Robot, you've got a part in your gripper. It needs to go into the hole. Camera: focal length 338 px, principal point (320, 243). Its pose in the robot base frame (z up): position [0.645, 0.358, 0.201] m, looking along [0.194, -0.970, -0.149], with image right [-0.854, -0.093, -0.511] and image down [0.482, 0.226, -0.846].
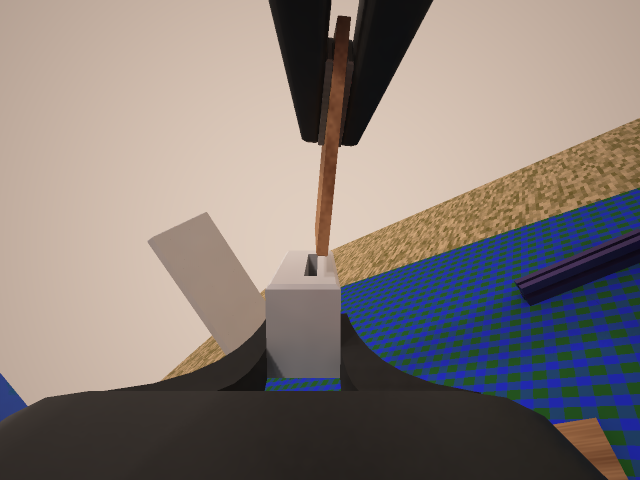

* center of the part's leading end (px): (320, 240)
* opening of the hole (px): (311, 263)
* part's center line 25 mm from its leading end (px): (327, 159)
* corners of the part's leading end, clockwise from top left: (314, 228), (323, 229), (327, 256), (316, 255)
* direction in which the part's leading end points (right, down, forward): [-0.09, 0.96, 0.25]
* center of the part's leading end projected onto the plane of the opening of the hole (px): (320, 264)
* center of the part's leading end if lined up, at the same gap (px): (311, 239)
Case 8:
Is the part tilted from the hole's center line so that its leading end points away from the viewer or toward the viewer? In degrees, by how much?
6° away
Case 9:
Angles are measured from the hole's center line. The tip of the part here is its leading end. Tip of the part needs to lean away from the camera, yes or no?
No
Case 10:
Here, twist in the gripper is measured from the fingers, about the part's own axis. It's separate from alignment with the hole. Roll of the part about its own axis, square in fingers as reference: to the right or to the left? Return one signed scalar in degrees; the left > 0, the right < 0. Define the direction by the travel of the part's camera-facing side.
0
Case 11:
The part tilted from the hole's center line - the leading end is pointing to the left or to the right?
left
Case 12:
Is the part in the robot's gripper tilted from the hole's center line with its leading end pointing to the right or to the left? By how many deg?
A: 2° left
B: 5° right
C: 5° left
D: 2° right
C
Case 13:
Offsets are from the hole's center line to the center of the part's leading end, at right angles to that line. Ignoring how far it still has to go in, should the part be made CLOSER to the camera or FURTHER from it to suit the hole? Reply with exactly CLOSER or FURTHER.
FURTHER
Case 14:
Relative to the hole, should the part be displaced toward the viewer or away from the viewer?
Away from the viewer
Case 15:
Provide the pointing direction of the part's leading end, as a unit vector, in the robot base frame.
[0.59, -0.02, -0.81]
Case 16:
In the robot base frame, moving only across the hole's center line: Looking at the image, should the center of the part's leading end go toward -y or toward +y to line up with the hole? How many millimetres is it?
2 mm -y
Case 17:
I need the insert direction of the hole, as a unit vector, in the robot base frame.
[0.51, 0.08, -0.86]
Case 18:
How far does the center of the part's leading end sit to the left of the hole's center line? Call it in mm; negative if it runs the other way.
-3
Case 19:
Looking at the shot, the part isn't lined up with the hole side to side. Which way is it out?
Right
